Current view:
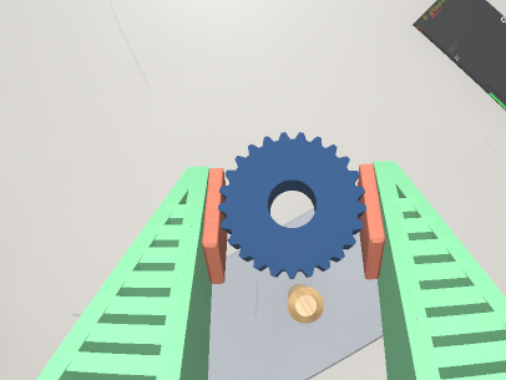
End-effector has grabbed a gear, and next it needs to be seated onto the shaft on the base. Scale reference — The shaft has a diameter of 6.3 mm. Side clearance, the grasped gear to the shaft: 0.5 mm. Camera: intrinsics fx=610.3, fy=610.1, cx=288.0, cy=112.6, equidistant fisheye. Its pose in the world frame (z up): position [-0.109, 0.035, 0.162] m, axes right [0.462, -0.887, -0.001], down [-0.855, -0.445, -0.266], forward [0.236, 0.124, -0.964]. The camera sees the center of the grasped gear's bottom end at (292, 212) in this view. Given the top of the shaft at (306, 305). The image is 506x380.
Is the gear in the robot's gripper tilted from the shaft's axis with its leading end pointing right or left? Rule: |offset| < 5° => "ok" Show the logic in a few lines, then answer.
Leading end at (292, 212)
10 mm back along its center line: (292, 203)
If it were straight, that would be at (292, 205)
The difference has a component of 0.6 px left
At about 6.64 px/mm, that's 0.6 / 6.64 = 0.1 mm
Its back end leans asin(0.1 / 10) = 1° that way, so its leading end points right
Answer: ok
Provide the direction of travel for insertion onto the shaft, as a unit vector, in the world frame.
[0.00, 0.00, -1.00]
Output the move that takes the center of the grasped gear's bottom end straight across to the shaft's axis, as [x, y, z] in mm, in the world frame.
[-12.9, -9.3, 0.0]
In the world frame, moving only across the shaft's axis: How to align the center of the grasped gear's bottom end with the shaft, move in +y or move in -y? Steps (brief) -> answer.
Move right ≈ 2.3 mm, along [0.46, -0.89, 0.00]
Move down in the image ≈ 15.7 mm, along [-0.89, -0.46, 0.00]
y: 2.3 × -0.89 + 15.7 × -0.46 = -9.3 mm
Answer: -y
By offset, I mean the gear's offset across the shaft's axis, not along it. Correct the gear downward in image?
Yes
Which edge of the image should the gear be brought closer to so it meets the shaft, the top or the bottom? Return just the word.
bottom
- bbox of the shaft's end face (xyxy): [295, 295, 316, 316]
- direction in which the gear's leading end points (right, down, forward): [0.01, 0.28, 0.96]
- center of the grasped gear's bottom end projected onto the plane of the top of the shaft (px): (292, 213)
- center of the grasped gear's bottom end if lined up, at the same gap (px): (306, 306)
